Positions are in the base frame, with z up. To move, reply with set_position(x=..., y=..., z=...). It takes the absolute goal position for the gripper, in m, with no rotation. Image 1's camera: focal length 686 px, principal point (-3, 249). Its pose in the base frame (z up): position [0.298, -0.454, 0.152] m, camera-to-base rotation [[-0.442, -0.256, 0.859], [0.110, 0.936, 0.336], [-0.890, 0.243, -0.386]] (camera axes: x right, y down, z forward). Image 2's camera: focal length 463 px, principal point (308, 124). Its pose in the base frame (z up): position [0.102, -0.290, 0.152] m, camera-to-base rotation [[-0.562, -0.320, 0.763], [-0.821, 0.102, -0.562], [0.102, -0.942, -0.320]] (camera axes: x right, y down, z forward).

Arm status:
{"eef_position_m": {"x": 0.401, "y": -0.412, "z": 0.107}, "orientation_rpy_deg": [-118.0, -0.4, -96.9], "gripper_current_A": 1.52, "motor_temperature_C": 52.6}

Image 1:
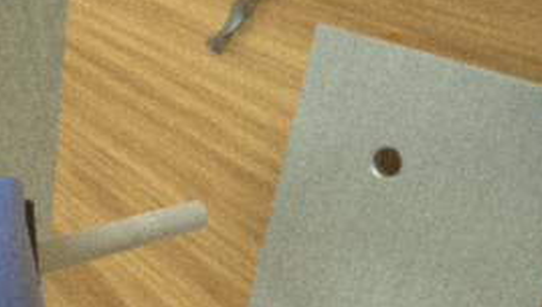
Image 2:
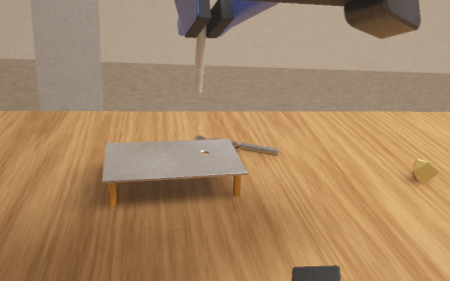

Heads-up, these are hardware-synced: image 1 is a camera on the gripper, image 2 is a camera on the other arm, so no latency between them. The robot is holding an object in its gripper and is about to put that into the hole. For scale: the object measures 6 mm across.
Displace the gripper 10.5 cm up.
set_position(x=0.401, y=-0.412, z=0.212)
